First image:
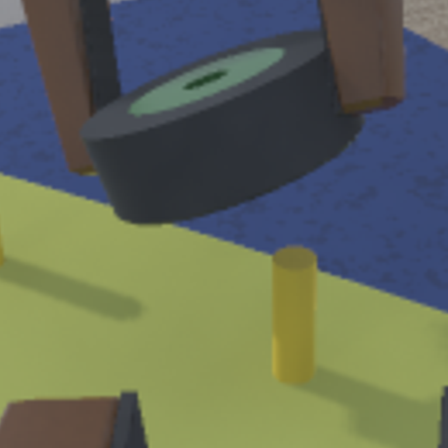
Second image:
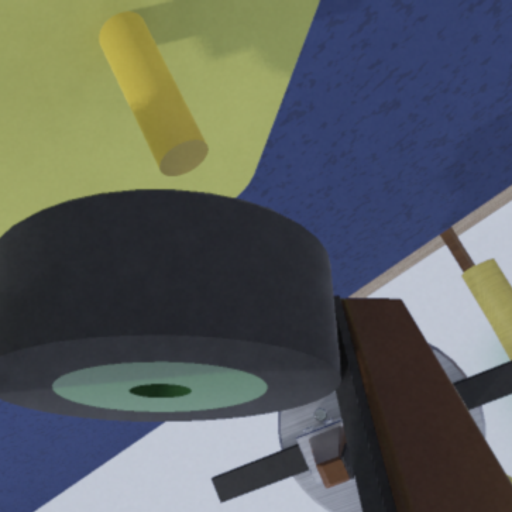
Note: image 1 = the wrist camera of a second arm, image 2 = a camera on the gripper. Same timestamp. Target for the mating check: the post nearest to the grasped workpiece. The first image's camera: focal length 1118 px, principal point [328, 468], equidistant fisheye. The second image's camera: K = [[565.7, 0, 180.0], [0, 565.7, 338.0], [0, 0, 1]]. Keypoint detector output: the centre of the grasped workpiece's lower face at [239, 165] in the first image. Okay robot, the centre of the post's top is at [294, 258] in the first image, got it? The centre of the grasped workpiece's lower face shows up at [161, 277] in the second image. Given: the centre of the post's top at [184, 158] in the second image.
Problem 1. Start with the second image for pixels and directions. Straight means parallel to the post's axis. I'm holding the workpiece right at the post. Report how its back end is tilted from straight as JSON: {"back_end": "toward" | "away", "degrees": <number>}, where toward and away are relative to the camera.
{"back_end": "toward", "degrees": 5.9}
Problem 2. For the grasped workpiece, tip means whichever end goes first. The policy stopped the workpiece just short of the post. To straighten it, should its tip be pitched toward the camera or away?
Its tip should be pitched toward the camera.
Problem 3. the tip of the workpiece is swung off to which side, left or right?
right
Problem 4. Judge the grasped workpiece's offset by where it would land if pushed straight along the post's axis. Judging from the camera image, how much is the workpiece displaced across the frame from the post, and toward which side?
9 mm toward the left
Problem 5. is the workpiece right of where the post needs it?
no
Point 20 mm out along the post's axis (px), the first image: [296, 136]
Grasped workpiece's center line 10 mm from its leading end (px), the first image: [214, 102]
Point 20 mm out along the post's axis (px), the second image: [251, 296]
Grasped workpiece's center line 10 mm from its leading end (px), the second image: [160, 359]
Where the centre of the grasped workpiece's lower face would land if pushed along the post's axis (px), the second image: [119, 183]
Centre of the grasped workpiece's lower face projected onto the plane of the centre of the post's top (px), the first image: [241, 246]
